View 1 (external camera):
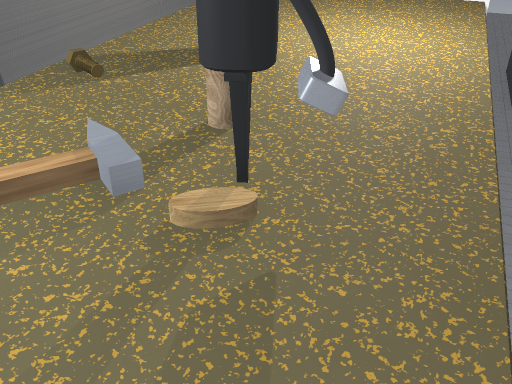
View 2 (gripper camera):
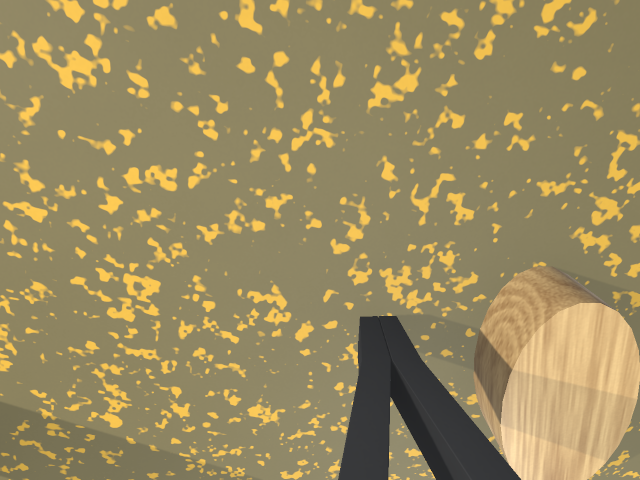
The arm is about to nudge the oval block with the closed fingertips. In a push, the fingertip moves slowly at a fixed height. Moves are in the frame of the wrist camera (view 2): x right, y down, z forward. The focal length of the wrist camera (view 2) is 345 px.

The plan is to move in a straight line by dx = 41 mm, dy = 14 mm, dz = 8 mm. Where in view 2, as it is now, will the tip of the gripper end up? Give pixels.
(509, 370)

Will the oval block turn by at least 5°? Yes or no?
No

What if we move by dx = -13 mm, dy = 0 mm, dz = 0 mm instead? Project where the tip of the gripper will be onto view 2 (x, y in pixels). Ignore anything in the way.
(329, 331)
